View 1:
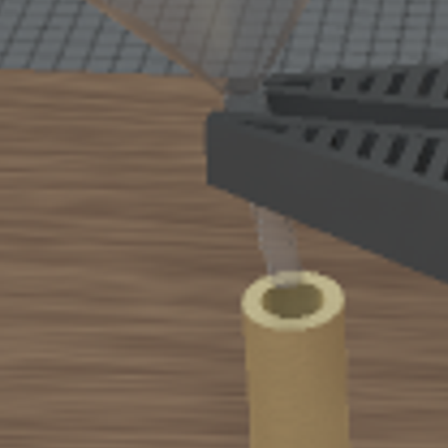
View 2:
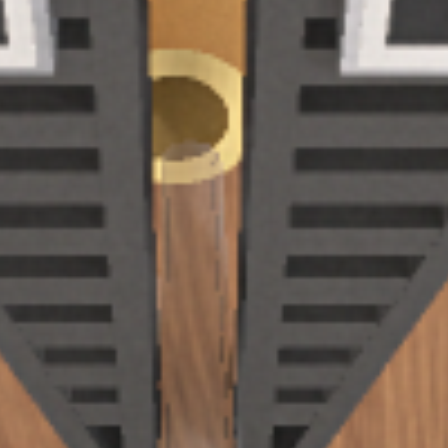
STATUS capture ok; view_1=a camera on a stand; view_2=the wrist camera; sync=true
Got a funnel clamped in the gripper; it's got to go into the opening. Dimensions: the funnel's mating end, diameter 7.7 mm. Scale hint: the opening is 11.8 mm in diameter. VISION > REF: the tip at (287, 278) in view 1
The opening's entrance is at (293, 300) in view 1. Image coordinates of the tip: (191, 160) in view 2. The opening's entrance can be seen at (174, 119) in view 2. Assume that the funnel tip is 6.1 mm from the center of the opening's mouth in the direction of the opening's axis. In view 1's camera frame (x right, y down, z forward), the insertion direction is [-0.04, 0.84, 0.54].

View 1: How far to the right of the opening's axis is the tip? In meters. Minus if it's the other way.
-0.001

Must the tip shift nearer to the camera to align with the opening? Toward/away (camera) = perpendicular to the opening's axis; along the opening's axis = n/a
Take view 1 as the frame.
No

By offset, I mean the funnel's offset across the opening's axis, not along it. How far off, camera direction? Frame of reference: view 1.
2 mm too close to the camera.

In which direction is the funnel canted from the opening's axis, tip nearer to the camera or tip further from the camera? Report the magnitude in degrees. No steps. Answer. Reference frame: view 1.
Nearer, 2 degrees

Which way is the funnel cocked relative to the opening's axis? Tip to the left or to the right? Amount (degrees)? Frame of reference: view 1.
Right, 9 degrees

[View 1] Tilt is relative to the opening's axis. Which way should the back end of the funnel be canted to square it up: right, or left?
It should be canted right.
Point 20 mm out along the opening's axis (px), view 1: (288, 210)
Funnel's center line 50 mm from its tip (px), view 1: (230, 42)
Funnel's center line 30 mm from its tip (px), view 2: (196, 411)
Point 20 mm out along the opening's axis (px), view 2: (173, 254)
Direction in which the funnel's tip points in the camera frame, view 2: [-0.02, -0.87, 0.48]
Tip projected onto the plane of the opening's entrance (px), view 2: (191, 122)
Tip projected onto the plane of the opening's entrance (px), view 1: (288, 305)

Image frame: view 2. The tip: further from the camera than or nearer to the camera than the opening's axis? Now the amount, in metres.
0.000 m

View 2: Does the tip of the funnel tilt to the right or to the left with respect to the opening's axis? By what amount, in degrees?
Left, 1 degree

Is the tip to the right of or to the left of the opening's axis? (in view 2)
Right

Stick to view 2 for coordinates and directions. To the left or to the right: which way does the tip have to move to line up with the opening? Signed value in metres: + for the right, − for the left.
-0.002
